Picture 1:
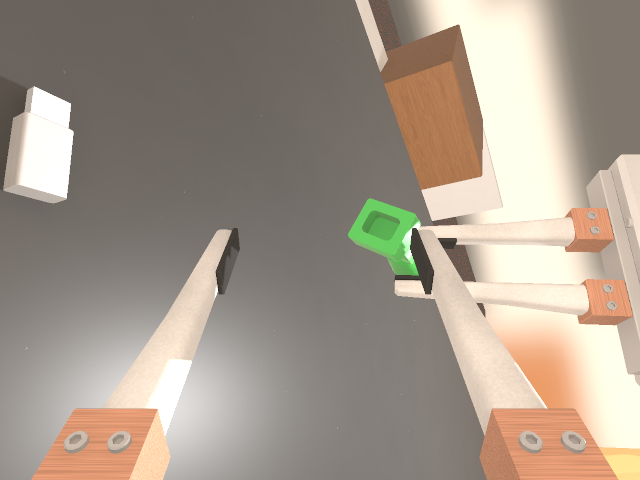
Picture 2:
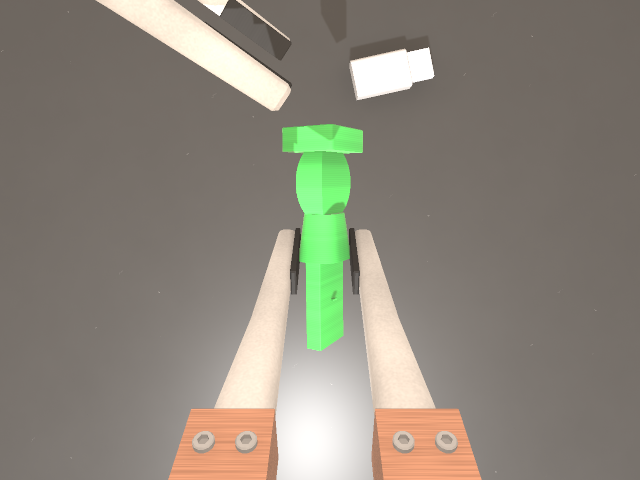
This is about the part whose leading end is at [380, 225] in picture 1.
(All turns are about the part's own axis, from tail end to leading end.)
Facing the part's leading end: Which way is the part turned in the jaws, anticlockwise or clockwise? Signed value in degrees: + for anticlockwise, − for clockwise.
-30
